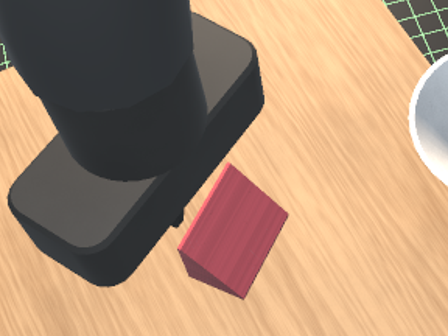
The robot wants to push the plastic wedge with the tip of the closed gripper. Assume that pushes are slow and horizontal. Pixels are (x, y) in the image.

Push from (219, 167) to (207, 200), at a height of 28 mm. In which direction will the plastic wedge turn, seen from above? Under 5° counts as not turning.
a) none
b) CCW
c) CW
a
